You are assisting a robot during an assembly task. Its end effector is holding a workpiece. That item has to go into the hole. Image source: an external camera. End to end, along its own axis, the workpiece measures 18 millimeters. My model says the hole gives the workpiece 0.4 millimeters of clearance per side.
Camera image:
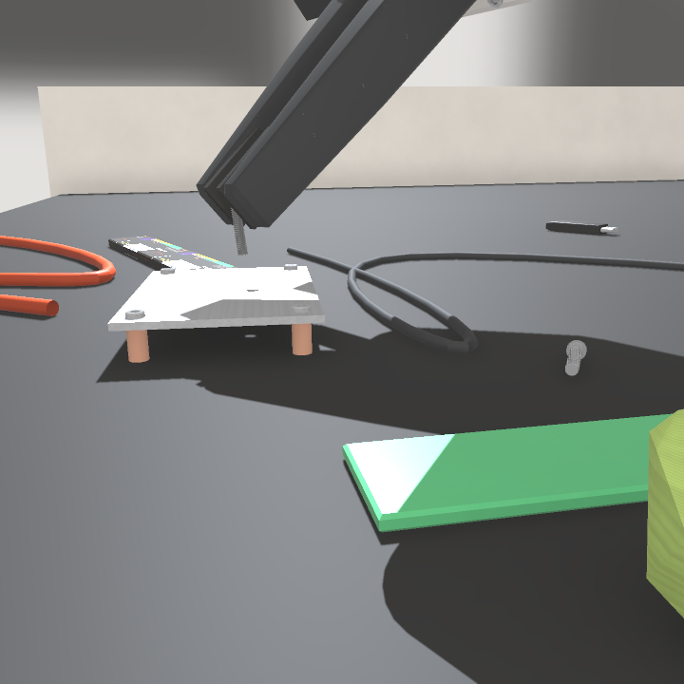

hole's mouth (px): (252,290)
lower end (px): (242,254)
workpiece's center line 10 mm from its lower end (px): (237,219)
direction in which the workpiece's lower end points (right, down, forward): [0.11, 0.95, 0.31]
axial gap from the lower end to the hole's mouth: 11 mm
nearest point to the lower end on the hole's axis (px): (250,253)

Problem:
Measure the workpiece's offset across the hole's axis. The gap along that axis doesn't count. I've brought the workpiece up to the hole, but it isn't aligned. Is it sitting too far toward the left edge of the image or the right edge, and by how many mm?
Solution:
The left edge, 2 mm

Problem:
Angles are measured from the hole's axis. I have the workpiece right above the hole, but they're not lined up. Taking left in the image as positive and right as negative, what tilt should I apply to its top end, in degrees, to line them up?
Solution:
-6°

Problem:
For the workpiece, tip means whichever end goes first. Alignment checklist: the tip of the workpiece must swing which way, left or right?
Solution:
left

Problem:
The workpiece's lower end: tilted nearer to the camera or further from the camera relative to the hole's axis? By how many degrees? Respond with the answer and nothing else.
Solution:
2 deg further
